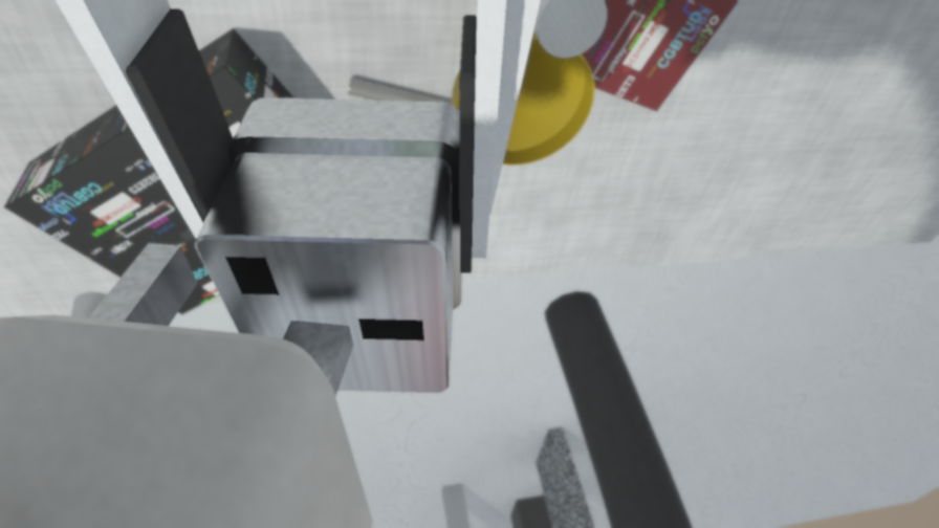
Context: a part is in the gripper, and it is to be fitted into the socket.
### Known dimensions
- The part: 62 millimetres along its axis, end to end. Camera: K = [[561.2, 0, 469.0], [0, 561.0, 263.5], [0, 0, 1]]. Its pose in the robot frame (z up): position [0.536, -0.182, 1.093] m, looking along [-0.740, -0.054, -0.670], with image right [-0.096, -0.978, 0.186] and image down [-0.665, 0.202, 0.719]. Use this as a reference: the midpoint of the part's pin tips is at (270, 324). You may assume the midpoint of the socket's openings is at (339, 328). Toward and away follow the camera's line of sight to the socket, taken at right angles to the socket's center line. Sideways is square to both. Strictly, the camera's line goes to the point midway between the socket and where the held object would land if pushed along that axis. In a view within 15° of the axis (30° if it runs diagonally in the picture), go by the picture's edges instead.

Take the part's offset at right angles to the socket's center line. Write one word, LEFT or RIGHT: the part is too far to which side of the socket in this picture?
LEFT
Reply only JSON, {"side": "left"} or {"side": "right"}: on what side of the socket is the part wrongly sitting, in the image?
{"side": "left"}
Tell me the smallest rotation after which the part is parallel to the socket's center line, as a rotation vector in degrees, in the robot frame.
[5, -4, 1]
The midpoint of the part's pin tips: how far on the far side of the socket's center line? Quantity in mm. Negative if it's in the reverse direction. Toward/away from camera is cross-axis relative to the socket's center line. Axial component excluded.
0
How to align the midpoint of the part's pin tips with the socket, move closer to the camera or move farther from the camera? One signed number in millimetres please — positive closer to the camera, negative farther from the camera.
0
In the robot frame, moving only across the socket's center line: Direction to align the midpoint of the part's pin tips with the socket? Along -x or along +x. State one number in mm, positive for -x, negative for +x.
+4
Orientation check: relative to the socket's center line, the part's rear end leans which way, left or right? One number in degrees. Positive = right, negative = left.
-7
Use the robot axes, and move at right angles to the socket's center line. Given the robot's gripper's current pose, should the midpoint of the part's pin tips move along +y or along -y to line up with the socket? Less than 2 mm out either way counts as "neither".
-y
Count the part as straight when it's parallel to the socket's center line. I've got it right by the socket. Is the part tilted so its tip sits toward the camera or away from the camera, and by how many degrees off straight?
Tip away from the camera, 2°
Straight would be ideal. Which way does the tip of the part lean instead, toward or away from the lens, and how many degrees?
Away from the lens, 2°
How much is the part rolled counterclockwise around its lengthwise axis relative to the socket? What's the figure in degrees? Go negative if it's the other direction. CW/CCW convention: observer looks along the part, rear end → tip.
+1
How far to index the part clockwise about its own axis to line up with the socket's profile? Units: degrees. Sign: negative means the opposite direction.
+1
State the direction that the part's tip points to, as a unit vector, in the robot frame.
[-0.09, -0.30, -0.95]
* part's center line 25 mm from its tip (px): (180, 506)
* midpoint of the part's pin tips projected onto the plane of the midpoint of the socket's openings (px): (274, 312)
